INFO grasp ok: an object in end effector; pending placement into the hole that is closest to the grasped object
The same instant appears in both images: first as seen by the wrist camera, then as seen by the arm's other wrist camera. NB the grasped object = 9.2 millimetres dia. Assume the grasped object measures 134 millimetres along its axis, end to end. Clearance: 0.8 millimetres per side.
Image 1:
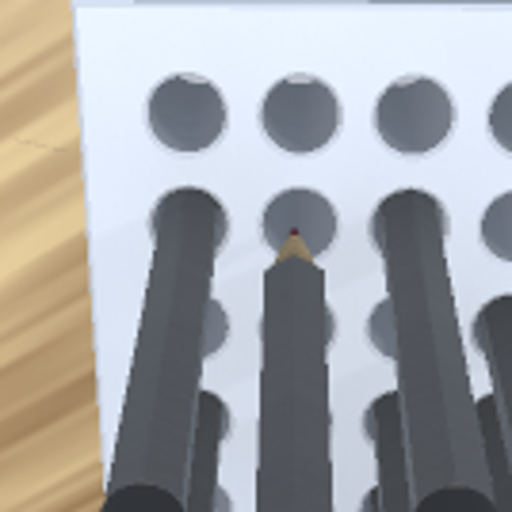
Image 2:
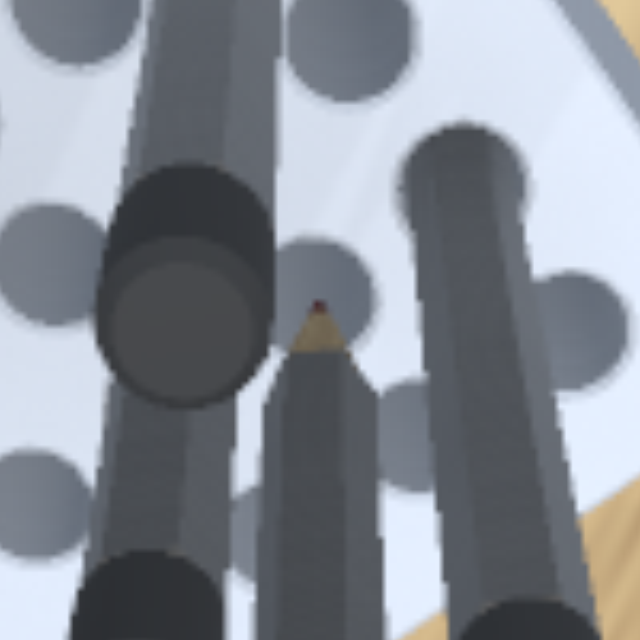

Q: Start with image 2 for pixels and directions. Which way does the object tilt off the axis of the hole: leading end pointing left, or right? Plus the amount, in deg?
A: 0°

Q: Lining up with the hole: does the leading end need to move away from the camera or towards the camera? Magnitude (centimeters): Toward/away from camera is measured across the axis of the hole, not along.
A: Away, 0.04 cm

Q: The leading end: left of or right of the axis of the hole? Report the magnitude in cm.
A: Right, 0.06 cm
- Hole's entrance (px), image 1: [299, 226]
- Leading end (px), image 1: [294, 231]
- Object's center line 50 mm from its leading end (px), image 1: [294, 380]
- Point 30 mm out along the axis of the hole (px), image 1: [299, 307]
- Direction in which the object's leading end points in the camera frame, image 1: [0.00, -0.57, 0.82]
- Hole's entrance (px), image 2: [312, 302]
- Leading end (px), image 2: [319, 305]
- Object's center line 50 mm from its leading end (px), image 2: [319, 557]
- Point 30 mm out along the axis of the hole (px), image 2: [312, 440]
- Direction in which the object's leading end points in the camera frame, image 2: [0.00, -0.57, 0.82]
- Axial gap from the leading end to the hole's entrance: 0.19 cm
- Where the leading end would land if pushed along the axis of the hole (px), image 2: [319, 297]
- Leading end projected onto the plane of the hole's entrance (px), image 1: [294, 226]
